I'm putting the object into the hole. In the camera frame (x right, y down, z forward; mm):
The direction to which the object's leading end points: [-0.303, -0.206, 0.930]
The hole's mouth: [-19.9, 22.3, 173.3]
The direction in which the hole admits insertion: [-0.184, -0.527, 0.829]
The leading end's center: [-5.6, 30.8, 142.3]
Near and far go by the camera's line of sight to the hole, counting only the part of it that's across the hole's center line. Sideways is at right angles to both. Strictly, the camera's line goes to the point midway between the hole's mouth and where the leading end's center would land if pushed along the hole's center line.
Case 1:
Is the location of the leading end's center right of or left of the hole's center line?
right
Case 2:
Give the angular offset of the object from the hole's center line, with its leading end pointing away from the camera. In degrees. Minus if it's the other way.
18
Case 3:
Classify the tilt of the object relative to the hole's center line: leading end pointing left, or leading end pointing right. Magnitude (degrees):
left, 9 degrees
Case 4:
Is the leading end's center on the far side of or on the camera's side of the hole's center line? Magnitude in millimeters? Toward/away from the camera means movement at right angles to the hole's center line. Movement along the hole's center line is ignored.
camera's side, 8.7 mm
